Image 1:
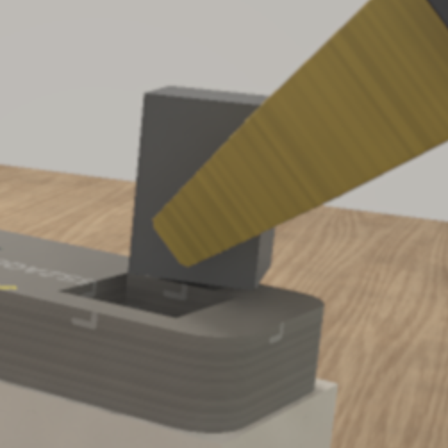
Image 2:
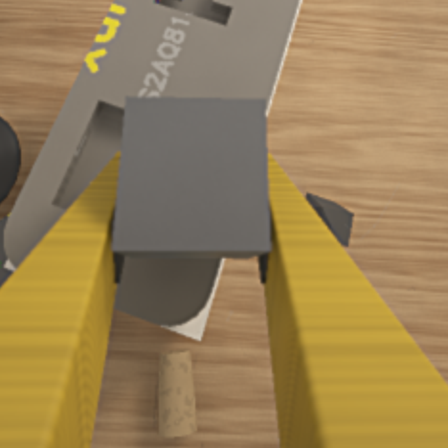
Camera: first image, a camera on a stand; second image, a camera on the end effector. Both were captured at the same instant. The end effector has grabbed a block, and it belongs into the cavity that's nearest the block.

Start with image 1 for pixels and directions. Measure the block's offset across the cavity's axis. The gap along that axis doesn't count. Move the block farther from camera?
No

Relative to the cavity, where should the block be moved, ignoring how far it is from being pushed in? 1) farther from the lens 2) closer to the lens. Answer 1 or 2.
2

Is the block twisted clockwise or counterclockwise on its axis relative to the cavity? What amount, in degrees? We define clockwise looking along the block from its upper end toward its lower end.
18° counterclockwise
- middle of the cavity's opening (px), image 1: (150, 293)
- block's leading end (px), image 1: (201, 269)
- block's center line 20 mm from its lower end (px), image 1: (209, 193)
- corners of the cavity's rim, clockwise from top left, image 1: (56, 291), (127, 272), (240, 296), (175, 318)
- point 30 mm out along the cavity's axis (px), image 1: (161, 173)
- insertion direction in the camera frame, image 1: [-0.08, 0.98, 0.19]
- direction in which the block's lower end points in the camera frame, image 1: [-0.08, 0.98, 0.19]
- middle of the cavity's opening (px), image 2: (127, 167)
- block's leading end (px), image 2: (193, 198)
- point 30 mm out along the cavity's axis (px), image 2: (114, 145)
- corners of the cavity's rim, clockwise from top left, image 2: (98, 99), (197, 133), (158, 243), (51, 204)
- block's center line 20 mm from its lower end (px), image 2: (193, 187)
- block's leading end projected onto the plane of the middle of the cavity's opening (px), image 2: (193, 199)
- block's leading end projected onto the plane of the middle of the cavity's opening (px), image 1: (200, 282)

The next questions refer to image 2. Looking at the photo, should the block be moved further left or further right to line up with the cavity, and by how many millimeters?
Further left, 20.2 mm

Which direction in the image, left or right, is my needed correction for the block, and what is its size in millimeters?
Left, 20.2 mm
